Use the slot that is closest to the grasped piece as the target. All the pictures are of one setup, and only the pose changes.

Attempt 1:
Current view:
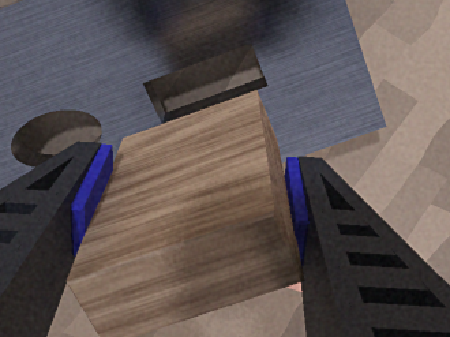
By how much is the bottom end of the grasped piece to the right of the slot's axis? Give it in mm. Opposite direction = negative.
0.0

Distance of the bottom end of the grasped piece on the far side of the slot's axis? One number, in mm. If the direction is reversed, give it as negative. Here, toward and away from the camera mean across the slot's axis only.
0.2

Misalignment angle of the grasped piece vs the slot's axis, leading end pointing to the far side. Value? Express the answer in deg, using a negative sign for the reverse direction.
0

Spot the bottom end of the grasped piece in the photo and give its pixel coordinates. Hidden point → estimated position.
(200, 137)

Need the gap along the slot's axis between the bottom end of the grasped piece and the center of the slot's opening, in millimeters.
29.2 mm

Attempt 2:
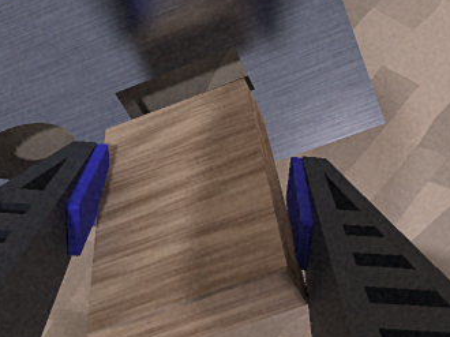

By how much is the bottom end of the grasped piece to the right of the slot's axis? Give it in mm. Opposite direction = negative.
0.8

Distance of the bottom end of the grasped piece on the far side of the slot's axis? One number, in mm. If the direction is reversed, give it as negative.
-3.2

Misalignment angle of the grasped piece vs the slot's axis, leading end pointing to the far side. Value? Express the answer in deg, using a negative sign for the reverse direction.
-8

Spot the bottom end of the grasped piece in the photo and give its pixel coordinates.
(186, 121)

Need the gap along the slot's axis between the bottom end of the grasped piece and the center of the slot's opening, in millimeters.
16.2 mm

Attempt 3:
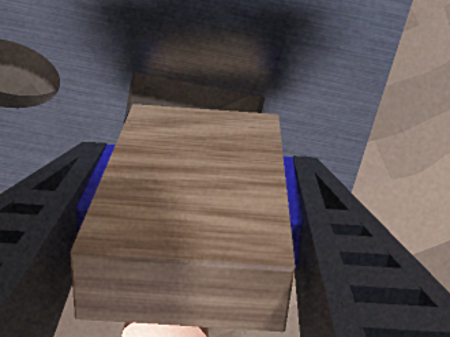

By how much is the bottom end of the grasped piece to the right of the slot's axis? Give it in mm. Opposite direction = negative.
3.0

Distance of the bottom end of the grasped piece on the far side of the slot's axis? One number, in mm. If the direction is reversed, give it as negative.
0.3

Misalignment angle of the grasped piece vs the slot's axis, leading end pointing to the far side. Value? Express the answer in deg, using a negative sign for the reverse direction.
-6

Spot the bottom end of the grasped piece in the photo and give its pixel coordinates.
(204, 133)

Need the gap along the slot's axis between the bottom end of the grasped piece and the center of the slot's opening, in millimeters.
10.5 mm

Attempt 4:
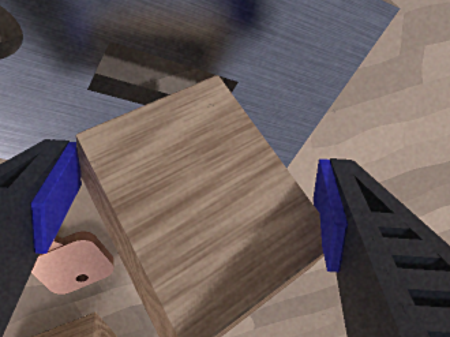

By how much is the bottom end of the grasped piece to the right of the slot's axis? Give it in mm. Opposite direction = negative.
-4.5

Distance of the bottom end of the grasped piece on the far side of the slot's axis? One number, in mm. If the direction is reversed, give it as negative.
-1.2

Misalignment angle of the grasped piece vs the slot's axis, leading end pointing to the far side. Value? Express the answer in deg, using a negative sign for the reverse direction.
-23

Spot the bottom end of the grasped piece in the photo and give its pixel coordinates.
(149, 118)

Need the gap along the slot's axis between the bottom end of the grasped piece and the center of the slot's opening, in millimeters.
12.1 mm

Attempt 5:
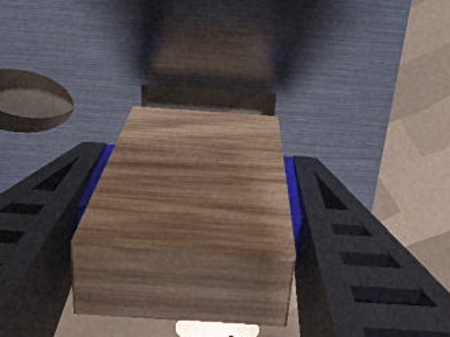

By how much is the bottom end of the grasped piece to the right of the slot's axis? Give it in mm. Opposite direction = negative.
0.0

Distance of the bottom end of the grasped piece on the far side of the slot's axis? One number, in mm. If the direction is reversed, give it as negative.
0.0

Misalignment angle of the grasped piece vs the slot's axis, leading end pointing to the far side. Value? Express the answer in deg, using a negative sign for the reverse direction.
0

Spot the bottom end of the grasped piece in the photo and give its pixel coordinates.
(204, 136)

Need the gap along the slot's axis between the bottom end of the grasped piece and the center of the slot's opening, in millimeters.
9.9 mm
